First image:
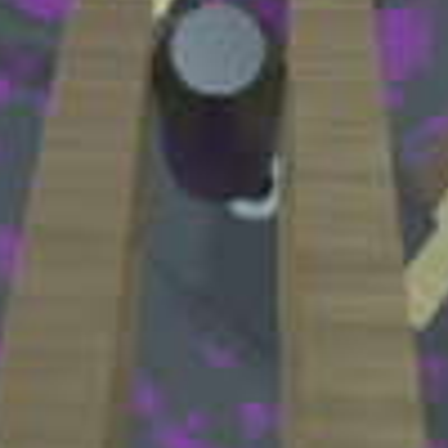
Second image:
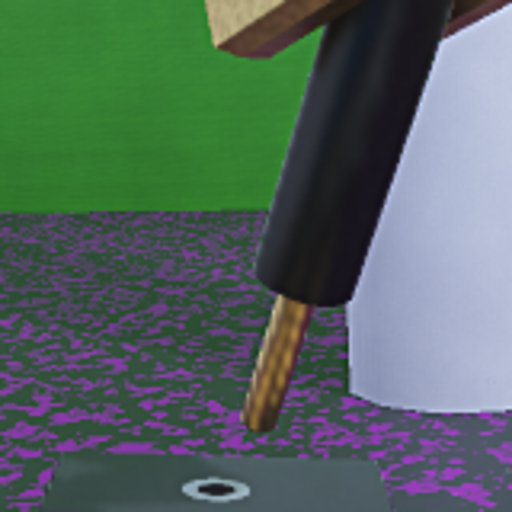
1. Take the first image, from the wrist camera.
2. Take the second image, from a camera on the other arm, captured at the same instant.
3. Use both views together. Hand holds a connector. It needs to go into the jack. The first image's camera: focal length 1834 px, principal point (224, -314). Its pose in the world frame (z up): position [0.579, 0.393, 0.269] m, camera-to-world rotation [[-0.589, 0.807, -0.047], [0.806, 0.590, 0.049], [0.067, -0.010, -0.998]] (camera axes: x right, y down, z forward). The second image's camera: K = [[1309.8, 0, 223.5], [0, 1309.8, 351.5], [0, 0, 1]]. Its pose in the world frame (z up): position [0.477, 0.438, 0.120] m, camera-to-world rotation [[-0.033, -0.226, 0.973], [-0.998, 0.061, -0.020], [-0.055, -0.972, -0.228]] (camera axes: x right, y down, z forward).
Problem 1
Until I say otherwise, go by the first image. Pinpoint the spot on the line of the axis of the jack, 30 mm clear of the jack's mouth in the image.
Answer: (257, 257)
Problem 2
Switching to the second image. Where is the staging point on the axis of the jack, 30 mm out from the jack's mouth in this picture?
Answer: (224, 211)
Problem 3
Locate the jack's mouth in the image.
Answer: (216, 489)
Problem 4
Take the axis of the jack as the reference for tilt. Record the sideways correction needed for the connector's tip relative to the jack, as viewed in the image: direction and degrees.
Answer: Right, 13°
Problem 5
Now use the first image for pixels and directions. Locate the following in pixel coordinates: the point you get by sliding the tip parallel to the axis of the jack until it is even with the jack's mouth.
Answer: (220, 164)
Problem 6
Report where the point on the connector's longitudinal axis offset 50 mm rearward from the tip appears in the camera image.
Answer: (218, 70)
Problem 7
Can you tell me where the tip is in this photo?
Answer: (220, 178)
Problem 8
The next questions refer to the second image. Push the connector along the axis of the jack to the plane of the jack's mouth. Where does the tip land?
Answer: (254, 489)
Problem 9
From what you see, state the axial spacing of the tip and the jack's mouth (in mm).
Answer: 7 mm
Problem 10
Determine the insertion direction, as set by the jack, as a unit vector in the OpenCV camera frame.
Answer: [-0.03, 0.98, 0.21]
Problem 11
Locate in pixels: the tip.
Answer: (256, 425)
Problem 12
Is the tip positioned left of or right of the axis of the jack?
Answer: Right
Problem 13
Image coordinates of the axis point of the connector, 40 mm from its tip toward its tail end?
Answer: (369, 73)
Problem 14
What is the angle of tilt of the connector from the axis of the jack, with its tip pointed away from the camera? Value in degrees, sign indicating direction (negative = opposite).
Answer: 17
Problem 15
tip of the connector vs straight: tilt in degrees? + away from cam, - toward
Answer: +17°
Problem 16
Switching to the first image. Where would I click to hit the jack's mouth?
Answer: (254, 183)
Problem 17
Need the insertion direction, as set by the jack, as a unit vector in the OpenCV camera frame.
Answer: [0.01, 0.05, 1.00]
